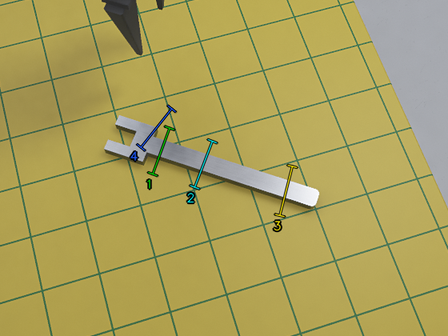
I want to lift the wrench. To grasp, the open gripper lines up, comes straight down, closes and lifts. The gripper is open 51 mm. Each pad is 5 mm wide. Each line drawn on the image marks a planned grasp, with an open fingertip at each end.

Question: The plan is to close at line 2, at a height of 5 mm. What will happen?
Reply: It's held firmly, and lifts cleanly.
